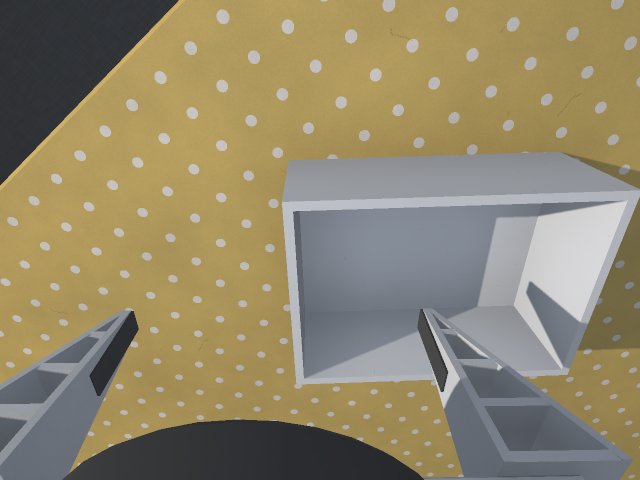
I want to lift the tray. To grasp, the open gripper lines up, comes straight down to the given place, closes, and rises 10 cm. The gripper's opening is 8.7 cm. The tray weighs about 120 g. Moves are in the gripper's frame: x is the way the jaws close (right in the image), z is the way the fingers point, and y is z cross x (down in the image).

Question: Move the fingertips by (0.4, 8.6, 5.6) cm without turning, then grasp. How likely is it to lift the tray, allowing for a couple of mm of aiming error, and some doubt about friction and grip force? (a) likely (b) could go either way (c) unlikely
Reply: c

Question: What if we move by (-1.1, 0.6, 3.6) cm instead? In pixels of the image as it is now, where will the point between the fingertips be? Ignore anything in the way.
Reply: (259, 271)

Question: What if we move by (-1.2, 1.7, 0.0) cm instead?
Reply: (243, 358)

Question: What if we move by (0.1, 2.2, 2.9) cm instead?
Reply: (288, 314)

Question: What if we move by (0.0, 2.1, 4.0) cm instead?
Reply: (287, 295)

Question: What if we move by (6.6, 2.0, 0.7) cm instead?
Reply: (468, 349)

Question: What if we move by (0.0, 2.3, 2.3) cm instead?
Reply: (285, 327)
